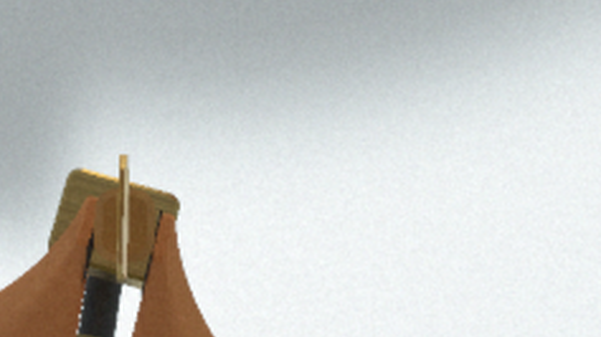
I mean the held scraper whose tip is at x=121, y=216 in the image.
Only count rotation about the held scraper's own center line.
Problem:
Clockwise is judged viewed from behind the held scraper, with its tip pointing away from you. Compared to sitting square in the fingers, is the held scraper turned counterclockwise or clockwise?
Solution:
Clockwise
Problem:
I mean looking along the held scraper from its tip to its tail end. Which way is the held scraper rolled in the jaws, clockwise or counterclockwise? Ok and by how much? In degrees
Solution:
12° counterclockwise
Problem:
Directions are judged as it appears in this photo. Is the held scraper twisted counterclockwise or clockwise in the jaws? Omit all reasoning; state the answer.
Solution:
Counterclockwise
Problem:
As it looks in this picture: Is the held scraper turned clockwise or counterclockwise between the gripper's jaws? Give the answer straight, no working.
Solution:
Counterclockwise
